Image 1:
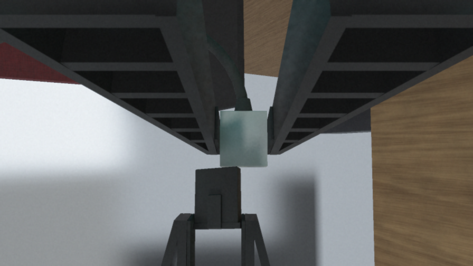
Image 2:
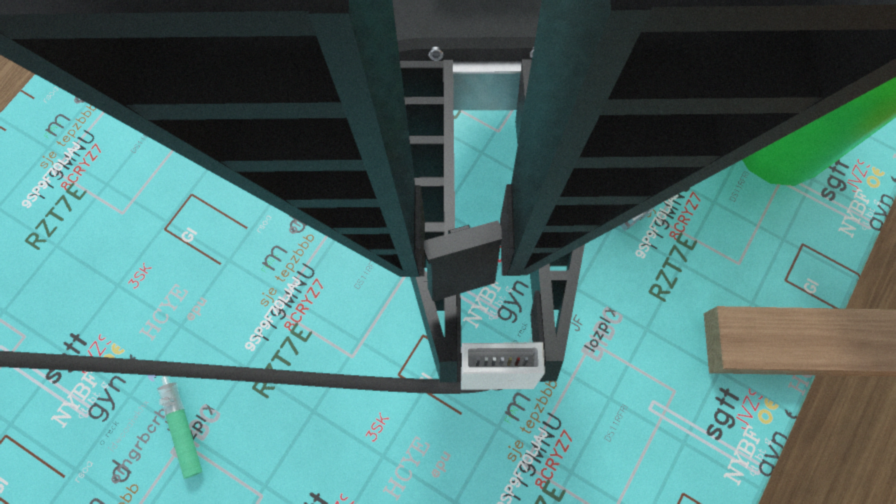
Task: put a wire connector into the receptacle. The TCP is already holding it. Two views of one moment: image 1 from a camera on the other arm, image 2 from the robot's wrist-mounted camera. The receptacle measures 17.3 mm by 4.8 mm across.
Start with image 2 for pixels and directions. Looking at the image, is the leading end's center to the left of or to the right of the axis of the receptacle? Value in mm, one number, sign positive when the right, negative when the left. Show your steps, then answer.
Leading end at [461, 285], receptacle at [503, 357]
Gap along the axis ≈ 1.0 mm
Pushed straight in, it lands at [461, 286]
Its miss has a component of 52.1 px to the left
Scale that way ≈ 3.98 px/mm
Offset = 52.1 / 3.98 = 13.1 mm
=> -13.1
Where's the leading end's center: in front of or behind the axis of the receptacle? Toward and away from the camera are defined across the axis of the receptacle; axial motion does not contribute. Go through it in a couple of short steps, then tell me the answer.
Image 2: leading end at [461, 285], receptacle at [503, 357]
Image 1: leading end at [217, 168], receptacle at [243, 167]
Let g be the gap along the axis, d the offset away from image 2's camera, and s the offset to the right in image 2
s ≈ -13.1 mm
In image 2 it looks 13.7 mm out along the axis: 0.22 g + 0.96 d + 0.17 s = 13.7
In image 1 it looks 0.6 mm out along the axis: 1.0 g - 0.02 d = 0.6
Solving: g = 0.9 mm, d = 16.4 mm
=> Behind
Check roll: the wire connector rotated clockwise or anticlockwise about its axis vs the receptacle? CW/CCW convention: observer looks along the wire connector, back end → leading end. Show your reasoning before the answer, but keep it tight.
Across its leading end, its midline runs from [429, 294] to [492, 276]
Matched to the receptacle, that would run from [428, 285] to [494, 285]
So it's rolled about 18° anticlockwise
=> Anticlockwise
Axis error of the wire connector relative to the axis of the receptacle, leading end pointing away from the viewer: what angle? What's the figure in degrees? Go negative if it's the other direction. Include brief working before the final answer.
Leading end at [461, 285]
20 mm back along its center line: [463, 244]
If it were straight, that would be at [462, 258]
The difference has a component of 13.9 px away from the viewer
At about 4.1 px/mm, that's 13.9 / 4.1 = 3.4 mm
Its back end leans asin(3.4 / 20) = 10° that way, so its leading end points toward the viewer
=> -10
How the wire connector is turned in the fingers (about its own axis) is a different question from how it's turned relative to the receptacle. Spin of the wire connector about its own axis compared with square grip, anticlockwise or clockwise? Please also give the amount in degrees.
Anticlockwise, 18°
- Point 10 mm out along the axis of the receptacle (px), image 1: [243, 190]
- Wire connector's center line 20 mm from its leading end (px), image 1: [217, 222]
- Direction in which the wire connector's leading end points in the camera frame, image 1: [-0.01, -0.96, 0.28]
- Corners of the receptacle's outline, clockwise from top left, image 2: [467, 348], [537, 347], [538, 367], [468, 367]
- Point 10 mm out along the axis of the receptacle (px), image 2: [506, 348]
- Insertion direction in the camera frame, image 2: [0.00, 0.35, 0.94]
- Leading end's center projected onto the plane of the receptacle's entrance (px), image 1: [218, 166]
